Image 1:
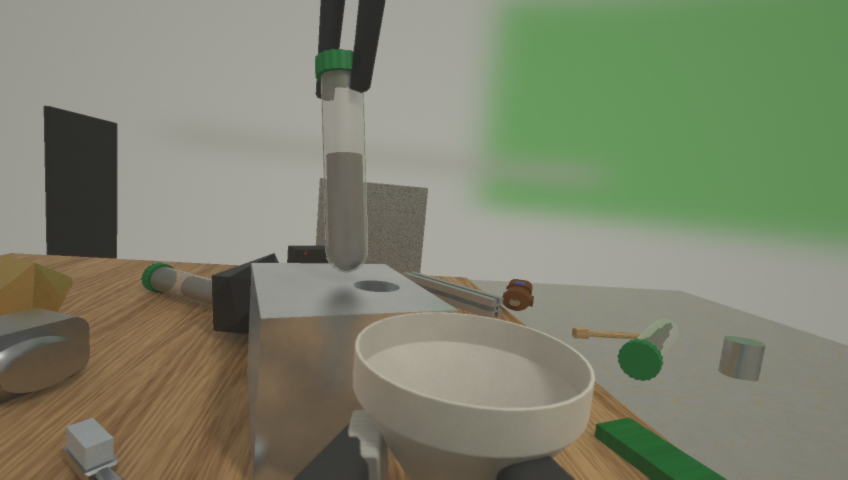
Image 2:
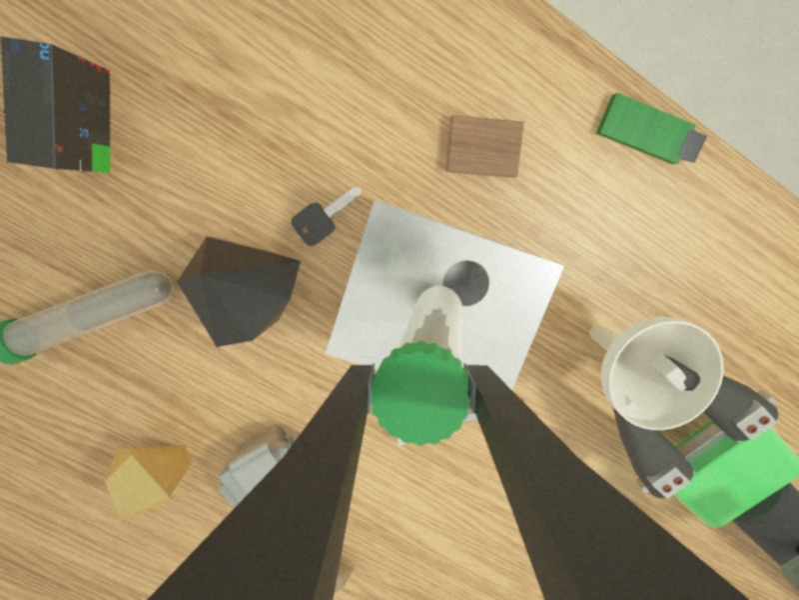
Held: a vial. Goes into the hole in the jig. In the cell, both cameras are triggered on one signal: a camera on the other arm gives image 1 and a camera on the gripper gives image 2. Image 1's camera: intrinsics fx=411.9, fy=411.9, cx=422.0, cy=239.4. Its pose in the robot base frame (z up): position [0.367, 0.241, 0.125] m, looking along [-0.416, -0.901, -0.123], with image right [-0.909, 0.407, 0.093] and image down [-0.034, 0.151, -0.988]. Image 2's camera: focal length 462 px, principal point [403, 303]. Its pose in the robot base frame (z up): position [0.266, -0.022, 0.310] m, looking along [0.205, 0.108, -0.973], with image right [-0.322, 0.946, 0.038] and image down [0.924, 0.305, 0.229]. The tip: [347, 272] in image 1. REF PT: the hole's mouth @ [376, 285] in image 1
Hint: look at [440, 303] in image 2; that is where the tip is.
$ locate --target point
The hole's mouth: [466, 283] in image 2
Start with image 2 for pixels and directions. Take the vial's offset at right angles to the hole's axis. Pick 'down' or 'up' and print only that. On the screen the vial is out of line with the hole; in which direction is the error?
down
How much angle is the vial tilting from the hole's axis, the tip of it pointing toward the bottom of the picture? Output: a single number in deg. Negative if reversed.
0
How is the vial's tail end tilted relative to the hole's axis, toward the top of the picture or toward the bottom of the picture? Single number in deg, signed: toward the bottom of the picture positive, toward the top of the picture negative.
0
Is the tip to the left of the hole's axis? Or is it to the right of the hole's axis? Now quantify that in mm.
14.4 mm left
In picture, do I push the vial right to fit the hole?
Yes
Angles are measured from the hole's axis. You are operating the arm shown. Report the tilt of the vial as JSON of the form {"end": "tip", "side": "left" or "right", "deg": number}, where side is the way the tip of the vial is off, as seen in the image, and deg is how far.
{"end": "tip", "side": "right", "deg": 10}
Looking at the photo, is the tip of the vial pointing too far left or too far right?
It's pointing too far right.
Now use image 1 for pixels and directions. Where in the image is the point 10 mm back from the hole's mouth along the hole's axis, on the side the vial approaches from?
[378, 267]
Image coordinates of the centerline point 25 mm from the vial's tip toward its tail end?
[346, 226]
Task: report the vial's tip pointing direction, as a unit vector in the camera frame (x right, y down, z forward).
[0.03, 1.00, 0.01]
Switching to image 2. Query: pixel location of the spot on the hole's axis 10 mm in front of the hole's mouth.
[469, 287]
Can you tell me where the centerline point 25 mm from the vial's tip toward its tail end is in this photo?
[437, 316]
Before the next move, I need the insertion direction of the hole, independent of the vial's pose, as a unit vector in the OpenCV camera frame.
[-0.04, -0.23, 0.97]
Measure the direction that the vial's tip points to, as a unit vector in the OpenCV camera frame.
[0.13, -0.23, 0.96]
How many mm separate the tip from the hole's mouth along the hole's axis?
5.3 mm
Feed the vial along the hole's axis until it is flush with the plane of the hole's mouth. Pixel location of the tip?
[438, 301]
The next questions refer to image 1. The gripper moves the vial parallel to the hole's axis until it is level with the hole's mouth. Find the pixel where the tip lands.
[346, 281]
